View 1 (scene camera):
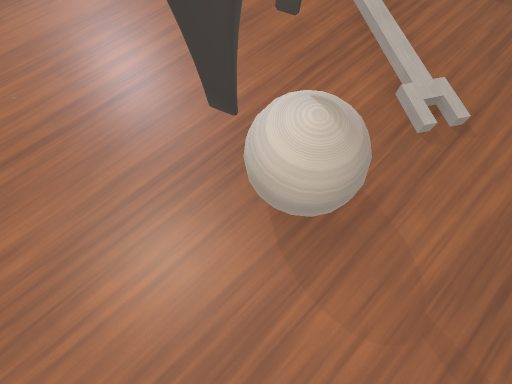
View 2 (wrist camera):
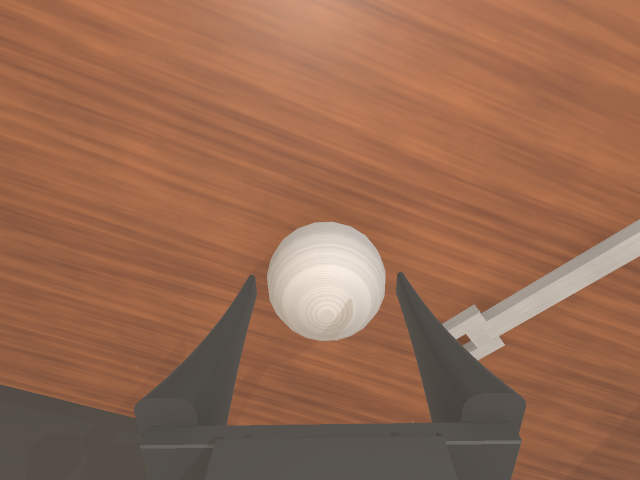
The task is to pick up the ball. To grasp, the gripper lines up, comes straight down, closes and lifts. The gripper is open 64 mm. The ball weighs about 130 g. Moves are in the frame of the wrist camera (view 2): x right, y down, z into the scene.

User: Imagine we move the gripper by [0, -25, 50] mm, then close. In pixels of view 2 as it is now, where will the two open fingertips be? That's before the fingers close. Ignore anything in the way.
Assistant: [270, 232] and [379, 229]

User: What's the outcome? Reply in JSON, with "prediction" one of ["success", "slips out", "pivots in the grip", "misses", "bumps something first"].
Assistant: {"prediction": "slips out"}
